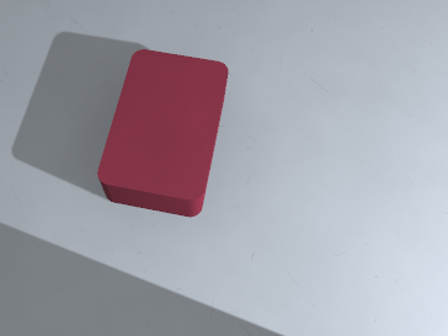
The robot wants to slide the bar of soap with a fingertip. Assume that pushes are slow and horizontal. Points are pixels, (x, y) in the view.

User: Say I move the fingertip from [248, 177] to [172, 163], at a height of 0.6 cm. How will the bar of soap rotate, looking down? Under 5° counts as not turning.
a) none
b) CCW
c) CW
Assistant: c
